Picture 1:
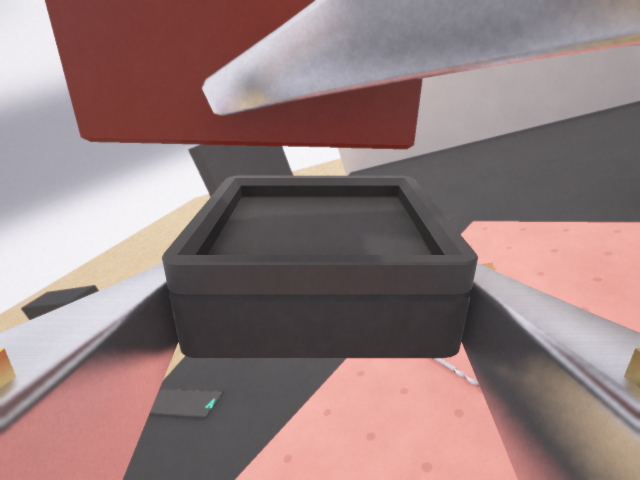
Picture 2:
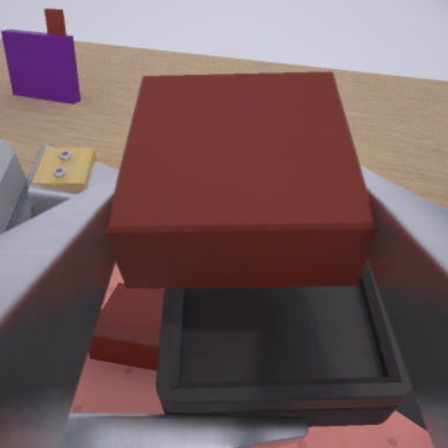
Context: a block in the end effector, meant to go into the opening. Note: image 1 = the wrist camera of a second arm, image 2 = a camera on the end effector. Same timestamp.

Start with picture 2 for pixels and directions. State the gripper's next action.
Move the block 10.9 mm right and 8.8 mm toward the camera. Then push it straight in.
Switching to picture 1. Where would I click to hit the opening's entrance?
[320, 206]
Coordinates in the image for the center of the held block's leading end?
[270, 120]
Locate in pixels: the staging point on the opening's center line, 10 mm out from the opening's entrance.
[320, 167]
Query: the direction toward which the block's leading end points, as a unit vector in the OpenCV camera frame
[-0.02, 0.89, 0.45]
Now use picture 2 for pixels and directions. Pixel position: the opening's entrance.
[274, 281]
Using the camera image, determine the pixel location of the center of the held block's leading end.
[239, 201]
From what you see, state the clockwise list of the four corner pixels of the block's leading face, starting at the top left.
[157, 140], [320, 136], [351, 284], [131, 287]
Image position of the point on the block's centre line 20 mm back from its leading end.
[238, 143]
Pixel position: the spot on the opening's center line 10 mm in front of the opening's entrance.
[277, 261]
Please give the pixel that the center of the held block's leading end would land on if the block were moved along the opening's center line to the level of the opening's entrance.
[238, 251]
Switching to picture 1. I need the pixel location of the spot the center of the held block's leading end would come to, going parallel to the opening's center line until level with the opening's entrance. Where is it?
[276, 220]
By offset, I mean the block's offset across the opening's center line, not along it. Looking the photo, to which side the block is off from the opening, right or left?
Left
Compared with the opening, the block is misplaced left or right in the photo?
Left
